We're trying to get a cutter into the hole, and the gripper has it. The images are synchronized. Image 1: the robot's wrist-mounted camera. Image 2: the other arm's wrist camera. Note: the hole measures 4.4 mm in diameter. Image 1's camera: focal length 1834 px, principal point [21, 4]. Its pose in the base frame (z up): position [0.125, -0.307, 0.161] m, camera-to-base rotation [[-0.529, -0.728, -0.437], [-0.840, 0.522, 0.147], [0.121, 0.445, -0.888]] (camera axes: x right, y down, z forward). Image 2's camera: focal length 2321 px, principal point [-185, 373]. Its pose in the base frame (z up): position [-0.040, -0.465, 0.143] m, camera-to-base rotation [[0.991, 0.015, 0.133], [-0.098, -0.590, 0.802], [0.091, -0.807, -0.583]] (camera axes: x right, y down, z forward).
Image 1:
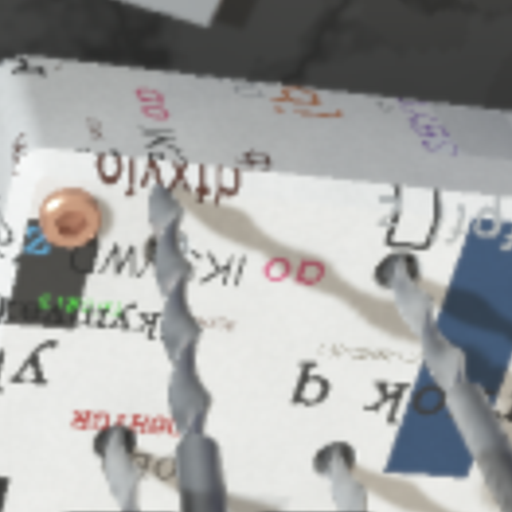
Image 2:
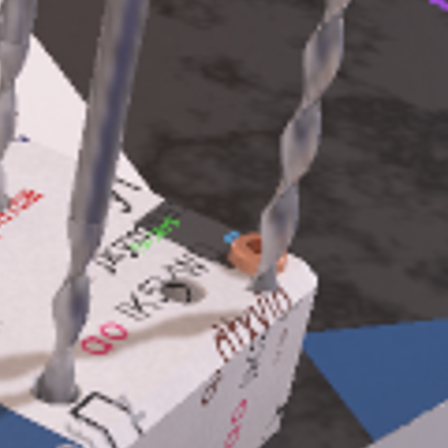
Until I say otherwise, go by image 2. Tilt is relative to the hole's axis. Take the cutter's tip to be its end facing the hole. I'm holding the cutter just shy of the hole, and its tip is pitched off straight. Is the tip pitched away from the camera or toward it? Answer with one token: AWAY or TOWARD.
TOWARD
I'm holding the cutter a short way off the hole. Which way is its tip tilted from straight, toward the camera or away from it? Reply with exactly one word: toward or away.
toward
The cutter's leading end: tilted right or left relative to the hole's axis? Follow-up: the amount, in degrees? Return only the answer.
1.0 degrees left
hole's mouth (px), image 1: [167, 250]
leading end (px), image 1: [165, 197]
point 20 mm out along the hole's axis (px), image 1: [213, 384]
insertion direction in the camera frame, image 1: [-0.12, -0.44, 0.89]
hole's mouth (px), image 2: [181, 289]
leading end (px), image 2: [261, 289]
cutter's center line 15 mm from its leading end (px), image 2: [298, 148]
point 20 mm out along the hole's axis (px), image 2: [220, 112]
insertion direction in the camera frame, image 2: [-0.09, 0.81, 0.58]
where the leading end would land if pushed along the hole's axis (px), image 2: [256, 309]
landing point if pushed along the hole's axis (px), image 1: [160, 183]
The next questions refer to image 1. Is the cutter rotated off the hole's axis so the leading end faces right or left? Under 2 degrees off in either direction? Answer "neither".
right
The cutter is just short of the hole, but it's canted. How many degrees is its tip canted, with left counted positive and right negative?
-6.7°
